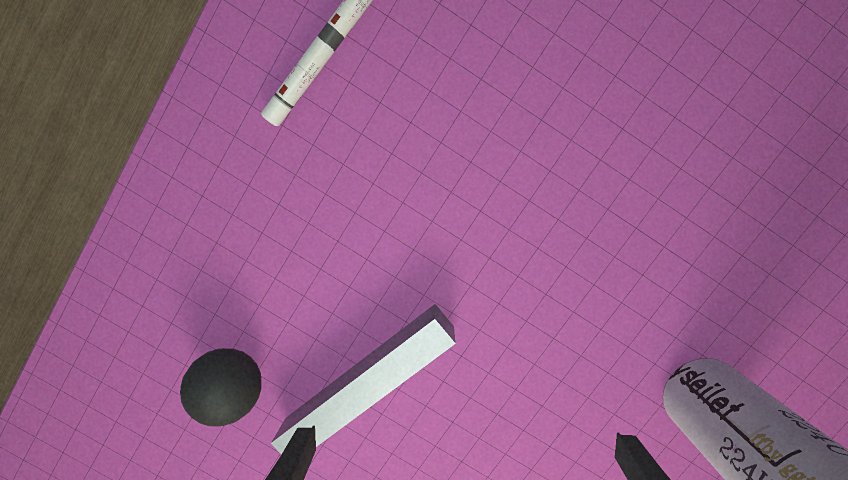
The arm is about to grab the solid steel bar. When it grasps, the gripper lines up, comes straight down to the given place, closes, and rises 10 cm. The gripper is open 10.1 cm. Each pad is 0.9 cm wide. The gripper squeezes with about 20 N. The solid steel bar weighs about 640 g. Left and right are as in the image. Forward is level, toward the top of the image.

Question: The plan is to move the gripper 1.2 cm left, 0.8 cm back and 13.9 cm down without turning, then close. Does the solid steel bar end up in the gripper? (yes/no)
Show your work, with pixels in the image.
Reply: Open fingertips: (354, 316) and (512, 319)
Their height above the table: 1.6 cm
Way in: clear.
The fingers overlap it by 1.3 cm from their tips.
They meet a corner or a slope.
That's too steep for friction to hold.
Answer: no

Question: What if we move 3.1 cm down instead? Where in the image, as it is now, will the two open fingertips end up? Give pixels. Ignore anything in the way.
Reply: (335, 391) and (585, 396)
